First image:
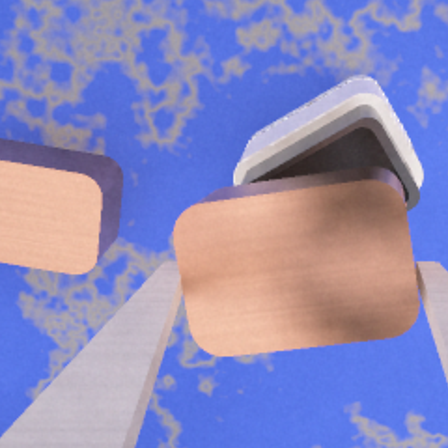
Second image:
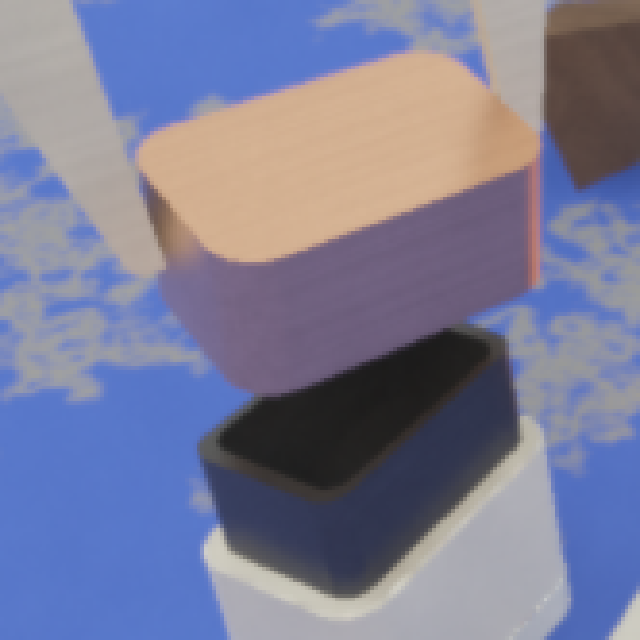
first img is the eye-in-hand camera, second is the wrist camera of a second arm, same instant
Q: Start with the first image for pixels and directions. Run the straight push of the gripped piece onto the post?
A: No. Swing the gripped piece's tail end 5° to the right and 7° away from the viewer, pivoting on its leading end. Twist it 21° anticlockwise, as seen from its tail end. Shift the gripped piece 3.8 mm to the right and 7.3 mm toward the viewer. Then slide it straight on.

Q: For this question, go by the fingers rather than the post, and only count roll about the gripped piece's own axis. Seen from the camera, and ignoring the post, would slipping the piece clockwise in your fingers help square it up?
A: Yes

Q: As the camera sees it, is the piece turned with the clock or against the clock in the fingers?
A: against
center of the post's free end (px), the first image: [327, 197]
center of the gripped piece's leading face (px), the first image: [307, 245]
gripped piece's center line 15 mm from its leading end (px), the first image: [299, 262]
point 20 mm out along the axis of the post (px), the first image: [326, 225]
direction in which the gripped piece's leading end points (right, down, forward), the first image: [0.12, -0.15, 0.98]
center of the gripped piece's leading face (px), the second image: [354, 279]
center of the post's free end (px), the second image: [357, 393]
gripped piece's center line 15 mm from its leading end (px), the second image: [346, 190]
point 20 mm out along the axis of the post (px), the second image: [330, 272]
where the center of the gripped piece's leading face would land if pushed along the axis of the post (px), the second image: [371, 356]
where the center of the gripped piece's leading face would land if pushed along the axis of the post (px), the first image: [309, 225]
